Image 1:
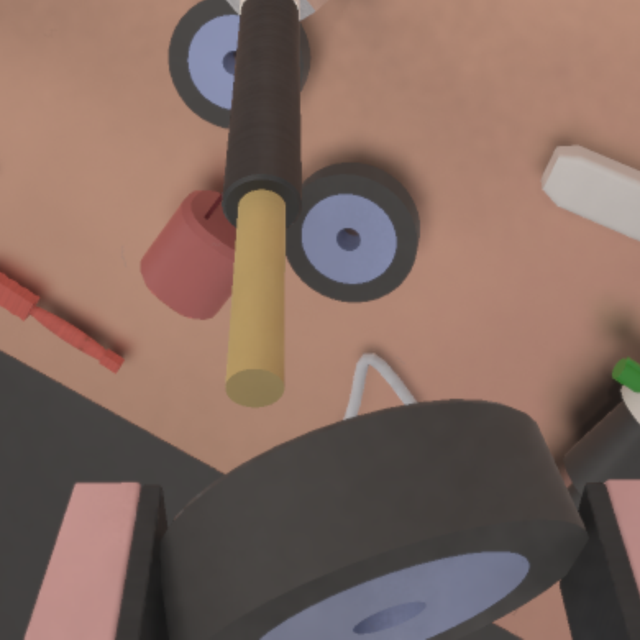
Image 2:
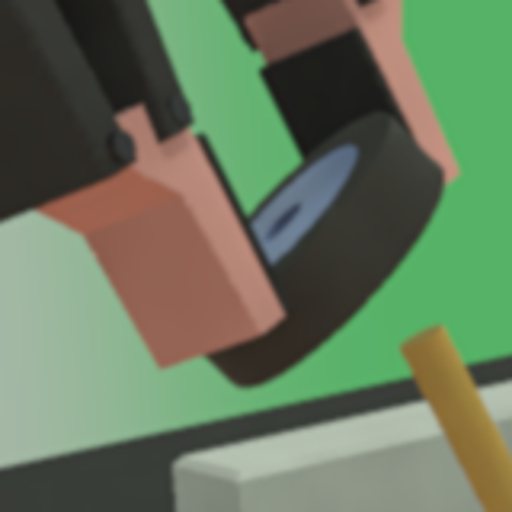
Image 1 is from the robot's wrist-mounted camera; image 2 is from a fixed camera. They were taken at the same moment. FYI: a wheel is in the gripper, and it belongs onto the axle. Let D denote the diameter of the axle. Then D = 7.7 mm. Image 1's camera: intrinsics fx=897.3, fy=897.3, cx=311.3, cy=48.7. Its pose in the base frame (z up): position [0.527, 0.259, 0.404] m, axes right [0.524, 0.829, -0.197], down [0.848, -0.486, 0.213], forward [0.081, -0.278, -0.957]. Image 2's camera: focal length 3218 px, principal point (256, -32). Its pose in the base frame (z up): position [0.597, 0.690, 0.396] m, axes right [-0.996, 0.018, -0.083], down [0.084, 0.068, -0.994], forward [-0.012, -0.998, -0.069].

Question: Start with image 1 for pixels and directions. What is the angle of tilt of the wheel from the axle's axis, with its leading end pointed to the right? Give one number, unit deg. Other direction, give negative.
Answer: -14.3
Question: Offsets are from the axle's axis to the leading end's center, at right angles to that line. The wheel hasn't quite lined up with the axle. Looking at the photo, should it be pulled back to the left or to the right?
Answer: It should be pulled back to the left.
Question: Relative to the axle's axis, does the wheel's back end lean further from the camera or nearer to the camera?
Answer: Further
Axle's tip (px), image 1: (254, 388)
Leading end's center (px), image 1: (354, 497)
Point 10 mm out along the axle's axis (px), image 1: (252, 458)
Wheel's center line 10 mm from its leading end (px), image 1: (382, 592)
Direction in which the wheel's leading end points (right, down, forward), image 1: [-0.27, -0.67, 0.69]
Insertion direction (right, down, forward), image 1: [-0.02, -0.52, 0.85]
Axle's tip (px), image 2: (421, 336)
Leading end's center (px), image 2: (341, 278)
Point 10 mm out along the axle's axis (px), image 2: (391, 279)
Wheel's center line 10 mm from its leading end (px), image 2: (294, 233)
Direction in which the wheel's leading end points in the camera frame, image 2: [0.71, 0.69, 0.15]
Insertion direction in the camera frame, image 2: [0.46, 0.88, 0.07]
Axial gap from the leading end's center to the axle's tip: 15.4 mm
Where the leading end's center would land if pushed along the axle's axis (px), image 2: (387, 368)
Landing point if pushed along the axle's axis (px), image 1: (347, 385)
